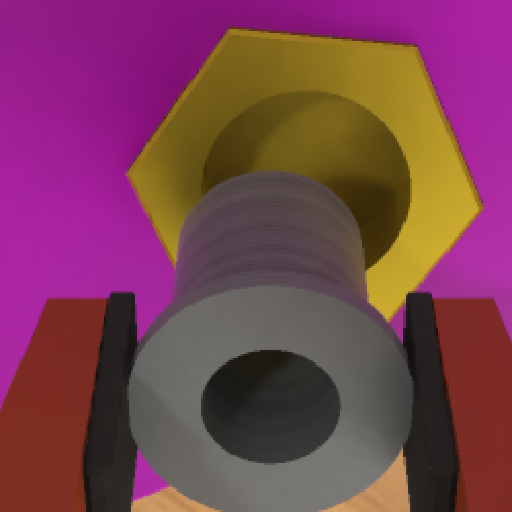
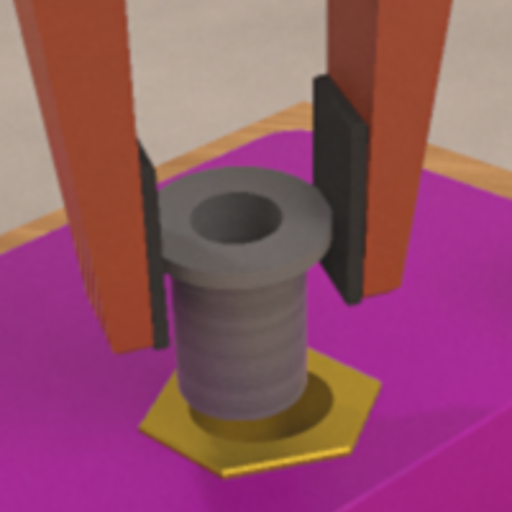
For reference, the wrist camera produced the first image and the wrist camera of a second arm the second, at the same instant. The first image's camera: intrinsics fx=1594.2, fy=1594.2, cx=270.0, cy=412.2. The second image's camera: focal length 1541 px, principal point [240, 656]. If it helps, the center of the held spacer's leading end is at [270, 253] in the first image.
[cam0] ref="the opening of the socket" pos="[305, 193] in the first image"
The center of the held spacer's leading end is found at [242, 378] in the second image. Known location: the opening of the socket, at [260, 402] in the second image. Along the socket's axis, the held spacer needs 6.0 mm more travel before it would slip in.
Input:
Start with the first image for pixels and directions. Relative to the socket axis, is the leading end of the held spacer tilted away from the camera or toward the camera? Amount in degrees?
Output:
Toward, 8°

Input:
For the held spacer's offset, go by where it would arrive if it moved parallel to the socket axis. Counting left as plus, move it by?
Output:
-3.2 mm

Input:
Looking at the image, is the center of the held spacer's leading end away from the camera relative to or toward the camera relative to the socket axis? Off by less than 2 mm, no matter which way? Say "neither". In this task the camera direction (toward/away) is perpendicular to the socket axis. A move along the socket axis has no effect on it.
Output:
Away

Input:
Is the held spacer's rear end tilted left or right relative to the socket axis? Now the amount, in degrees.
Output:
0°
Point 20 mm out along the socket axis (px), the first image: [310, 285]
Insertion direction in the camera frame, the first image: [0.00, -0.48, 0.88]
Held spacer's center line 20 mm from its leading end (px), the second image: [236, 236]
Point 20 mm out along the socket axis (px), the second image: [249, 256]
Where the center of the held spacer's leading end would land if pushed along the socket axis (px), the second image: [245, 420]
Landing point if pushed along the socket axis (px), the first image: [270, 227]
